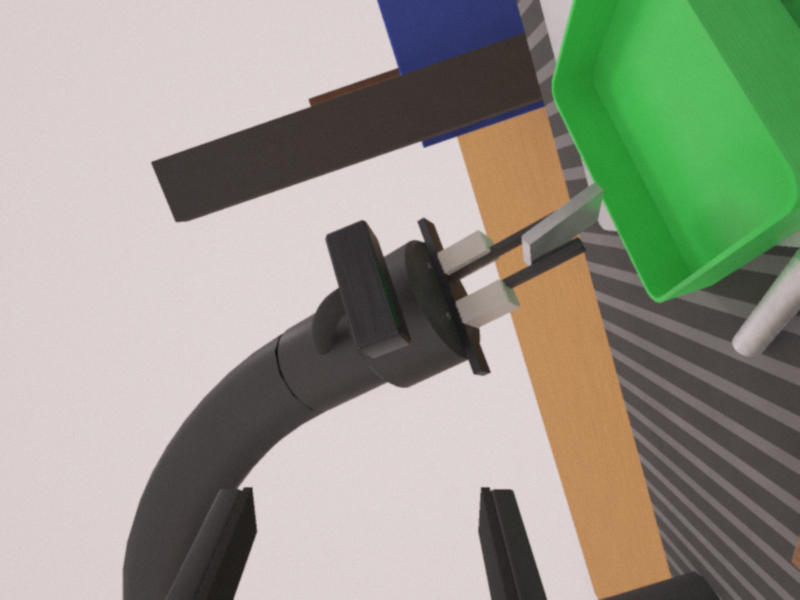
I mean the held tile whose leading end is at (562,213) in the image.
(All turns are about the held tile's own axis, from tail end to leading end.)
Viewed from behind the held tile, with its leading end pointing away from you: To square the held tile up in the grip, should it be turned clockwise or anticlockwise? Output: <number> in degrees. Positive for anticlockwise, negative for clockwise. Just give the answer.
16
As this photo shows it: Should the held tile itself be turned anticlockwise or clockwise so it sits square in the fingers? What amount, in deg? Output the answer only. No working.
16° clockwise
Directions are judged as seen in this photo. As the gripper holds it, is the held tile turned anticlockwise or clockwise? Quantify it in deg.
16° anticlockwise
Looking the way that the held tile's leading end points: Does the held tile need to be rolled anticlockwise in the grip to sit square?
Yes
